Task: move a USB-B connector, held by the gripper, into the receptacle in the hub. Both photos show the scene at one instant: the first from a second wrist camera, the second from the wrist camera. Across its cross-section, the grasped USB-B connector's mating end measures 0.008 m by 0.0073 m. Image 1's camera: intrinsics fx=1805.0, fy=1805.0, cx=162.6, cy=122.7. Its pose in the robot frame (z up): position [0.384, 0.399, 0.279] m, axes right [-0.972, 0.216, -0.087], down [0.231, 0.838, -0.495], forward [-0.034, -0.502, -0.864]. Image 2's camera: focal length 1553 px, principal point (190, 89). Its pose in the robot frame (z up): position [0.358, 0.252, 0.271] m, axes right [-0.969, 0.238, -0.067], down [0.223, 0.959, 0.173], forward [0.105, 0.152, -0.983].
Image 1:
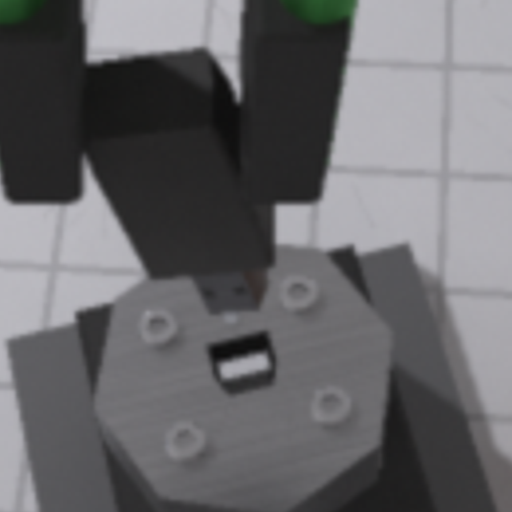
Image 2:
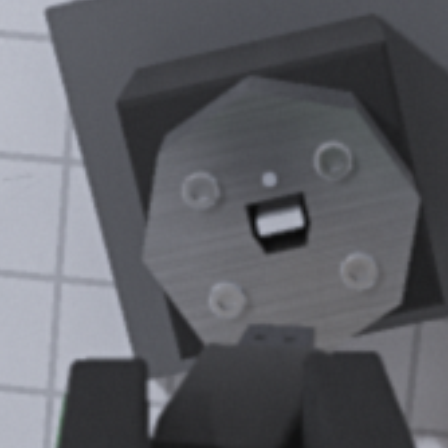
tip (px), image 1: (234, 284)
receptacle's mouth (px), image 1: (243, 363)
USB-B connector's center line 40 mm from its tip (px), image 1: (149, 101)
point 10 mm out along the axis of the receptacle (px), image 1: (240, 334)
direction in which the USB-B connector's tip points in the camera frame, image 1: [0.23, 0.51, 0.83]
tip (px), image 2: (282, 353)
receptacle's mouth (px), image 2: (280, 224)
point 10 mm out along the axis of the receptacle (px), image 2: (279, 243)
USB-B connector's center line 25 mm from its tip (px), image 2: (245, 427)
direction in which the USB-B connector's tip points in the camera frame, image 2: [0.21, -0.14, 0.97]
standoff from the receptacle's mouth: 38.1 mm
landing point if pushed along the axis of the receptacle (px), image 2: (285, 263)
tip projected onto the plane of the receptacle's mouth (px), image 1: (249, 405)
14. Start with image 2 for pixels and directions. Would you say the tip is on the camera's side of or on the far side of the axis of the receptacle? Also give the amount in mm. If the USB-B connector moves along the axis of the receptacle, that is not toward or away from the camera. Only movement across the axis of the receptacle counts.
far side, 5.8 mm
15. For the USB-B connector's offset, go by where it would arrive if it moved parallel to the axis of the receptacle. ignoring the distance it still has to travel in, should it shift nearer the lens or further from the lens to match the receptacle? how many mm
nearer the lens, 5.8 mm
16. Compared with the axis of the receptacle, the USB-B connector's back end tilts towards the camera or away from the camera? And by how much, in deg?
towards, 1°
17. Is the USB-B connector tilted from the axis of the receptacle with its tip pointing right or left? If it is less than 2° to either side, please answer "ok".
right
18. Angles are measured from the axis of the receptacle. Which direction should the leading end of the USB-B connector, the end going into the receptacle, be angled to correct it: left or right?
left
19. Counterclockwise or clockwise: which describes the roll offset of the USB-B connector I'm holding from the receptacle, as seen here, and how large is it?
Clockwise, 13°.
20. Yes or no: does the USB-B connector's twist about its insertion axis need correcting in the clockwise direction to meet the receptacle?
No
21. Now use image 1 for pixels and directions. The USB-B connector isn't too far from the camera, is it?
No, it isn't.
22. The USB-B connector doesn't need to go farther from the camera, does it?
Yes, it does.
